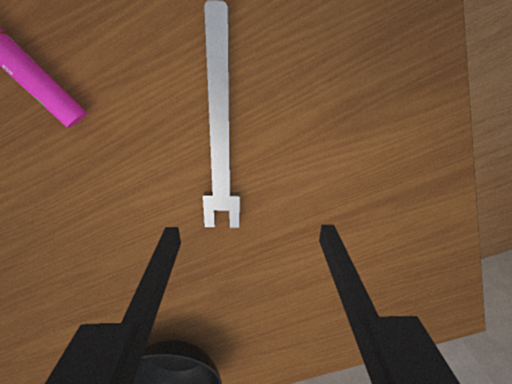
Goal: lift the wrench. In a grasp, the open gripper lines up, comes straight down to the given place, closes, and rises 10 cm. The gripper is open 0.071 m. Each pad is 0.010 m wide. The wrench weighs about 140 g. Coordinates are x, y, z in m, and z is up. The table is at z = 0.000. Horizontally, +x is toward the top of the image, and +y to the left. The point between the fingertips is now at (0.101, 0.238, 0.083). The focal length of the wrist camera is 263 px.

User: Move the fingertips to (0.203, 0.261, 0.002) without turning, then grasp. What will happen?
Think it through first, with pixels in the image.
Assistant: Open fingertips: (146, 11) and (267, 11)
Their height above the table: 0.002 m
Way in: clear.
The fingers overlap it by 0.005 m from their tips.
Width at the pads: 0.012 m
Once gripped, the pads press on it head-on.
Weight: about 140 g
Center of mass: (220, 144), 0.082 m horizontally from the middle of where it's gripped
The pads can hold that.
Answer: It's held firmly, and lifts cleanly.

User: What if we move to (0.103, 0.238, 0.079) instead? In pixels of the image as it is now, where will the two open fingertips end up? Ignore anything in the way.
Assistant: (181, 227) and (318, 225)

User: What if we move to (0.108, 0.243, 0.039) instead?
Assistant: (185, 184) and (296, 183)

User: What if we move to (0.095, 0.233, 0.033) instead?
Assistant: (204, 197) and (307, 195)

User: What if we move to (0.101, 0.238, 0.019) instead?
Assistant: (200, 179) and (298, 177)

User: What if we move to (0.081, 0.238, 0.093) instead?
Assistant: (181, 279) and (319, 276)

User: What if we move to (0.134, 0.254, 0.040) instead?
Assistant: (161, 145) and (281, 144)
